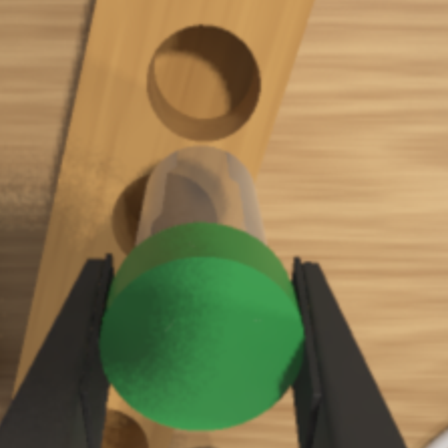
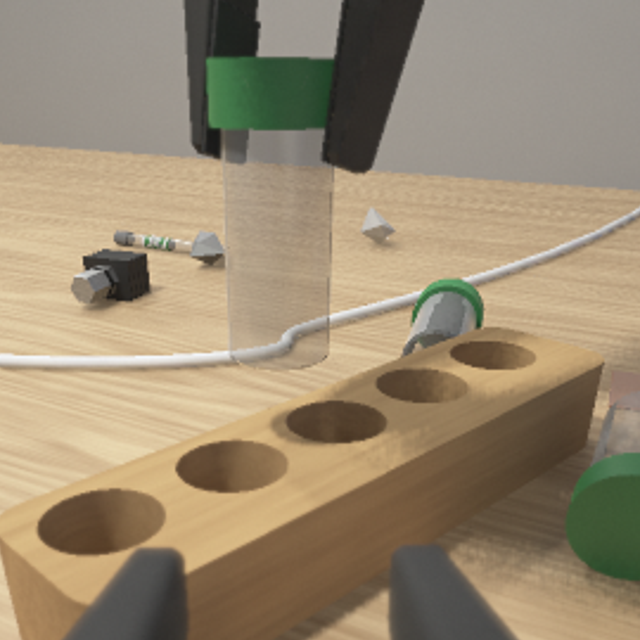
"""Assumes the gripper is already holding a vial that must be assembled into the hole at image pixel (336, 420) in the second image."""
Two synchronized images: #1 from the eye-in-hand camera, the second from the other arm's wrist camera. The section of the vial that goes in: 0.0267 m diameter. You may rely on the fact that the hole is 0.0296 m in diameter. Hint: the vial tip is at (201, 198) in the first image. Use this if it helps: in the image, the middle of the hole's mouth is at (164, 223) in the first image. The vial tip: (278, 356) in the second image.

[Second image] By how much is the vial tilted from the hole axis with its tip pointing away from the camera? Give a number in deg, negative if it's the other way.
-2.5
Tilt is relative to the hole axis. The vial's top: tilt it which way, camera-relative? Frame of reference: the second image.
Toward the camera.
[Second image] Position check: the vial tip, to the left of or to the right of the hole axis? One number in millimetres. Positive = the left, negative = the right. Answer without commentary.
+16.2
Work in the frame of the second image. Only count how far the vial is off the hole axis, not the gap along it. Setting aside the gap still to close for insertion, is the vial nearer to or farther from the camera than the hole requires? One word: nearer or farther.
nearer
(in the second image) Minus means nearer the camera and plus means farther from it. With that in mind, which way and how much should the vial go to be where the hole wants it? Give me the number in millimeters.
+7.8 mm
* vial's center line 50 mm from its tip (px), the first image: (202, 294)
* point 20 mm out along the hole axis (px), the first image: (160, 250)
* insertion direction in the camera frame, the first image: [-0.02, -0.41, 0.91]
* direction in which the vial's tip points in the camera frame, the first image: [-0.04, -0.45, 0.89]
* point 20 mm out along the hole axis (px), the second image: (338, 354)
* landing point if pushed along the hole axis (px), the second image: (279, 432)
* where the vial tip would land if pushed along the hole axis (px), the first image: (201, 172)
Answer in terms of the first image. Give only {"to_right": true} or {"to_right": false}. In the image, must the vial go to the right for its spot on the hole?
{"to_right": false}
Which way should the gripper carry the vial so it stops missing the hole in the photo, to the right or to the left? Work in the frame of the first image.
It should carry it to the left.
